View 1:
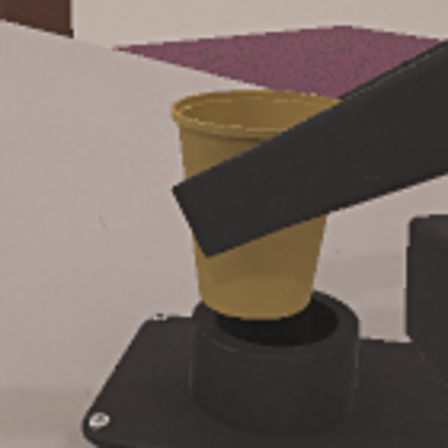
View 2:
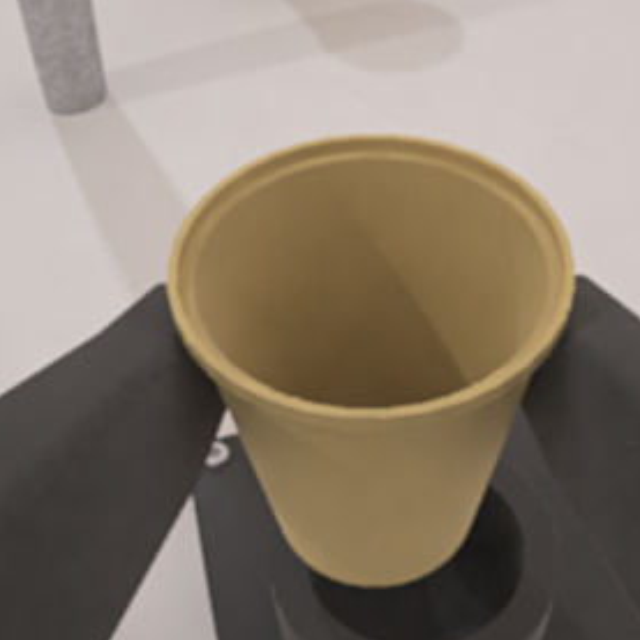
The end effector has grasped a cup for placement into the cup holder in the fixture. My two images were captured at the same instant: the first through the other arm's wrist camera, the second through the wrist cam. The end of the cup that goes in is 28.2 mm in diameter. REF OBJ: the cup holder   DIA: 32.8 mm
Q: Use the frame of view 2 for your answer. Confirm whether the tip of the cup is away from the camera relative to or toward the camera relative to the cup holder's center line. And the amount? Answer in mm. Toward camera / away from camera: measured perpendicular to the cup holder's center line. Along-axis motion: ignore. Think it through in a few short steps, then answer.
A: View 2: leading end at (375, 500), cup holder at (415, 548)
View 1: leading end at (254, 294), cup holder at (275, 316)
Let g be the gap along the axis, d the offset away from view 2's camera, and s the offset to the right in view 2
s ≈ -5.8 mm
In view 2 it looks 6.9 mm out along the axis: 0.49 g + 0.87 d + 0.04 s = 6.9
In view 1 it looks 5.3 mm out along the axis: 0.9 g + 0.16 d + 0.41 s = 5.3
Solving: g = 7.9 mm, d = 3.8 mm
Final answer: 3.8 mm away
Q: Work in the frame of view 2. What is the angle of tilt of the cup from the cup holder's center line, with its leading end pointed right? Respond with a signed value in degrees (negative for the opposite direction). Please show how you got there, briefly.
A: Leading end at (375, 500)
30 mm back along its center line: (372, 367)
If it were straight, that would be at (372, 366)
The difference has a component of 0.7 px right
At about 8.33 px/mm, that's 0.7 / 8.33 = 0.1 mm
Its top leans asin(0.1 / 30) = 0° that way
Final answer: 0
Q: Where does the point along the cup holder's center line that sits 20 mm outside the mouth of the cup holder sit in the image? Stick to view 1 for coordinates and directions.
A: (278, 245)
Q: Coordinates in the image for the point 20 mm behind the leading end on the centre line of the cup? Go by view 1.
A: (257, 220)
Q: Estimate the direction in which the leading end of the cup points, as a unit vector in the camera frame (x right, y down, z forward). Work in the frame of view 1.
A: [0.00, 0.95, 0.31]
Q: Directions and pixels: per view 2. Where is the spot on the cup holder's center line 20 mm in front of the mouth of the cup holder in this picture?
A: (417, 475)
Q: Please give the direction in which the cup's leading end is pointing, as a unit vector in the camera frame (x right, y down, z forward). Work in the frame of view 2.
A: [0.02, 0.73, 0.68]
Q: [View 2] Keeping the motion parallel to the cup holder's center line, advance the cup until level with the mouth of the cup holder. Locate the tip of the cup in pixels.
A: (376, 527)
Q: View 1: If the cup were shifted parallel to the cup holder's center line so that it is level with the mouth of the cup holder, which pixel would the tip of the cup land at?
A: (253, 322)
